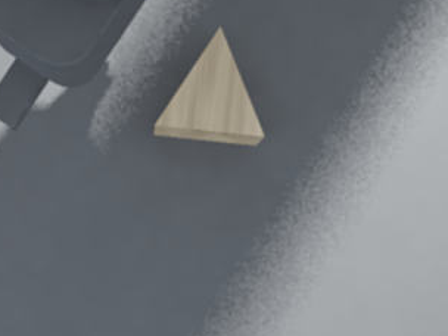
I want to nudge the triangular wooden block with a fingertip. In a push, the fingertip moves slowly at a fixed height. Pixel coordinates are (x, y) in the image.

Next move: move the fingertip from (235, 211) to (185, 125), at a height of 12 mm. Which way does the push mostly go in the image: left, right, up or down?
up

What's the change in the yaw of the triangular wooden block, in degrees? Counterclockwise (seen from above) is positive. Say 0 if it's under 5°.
-25
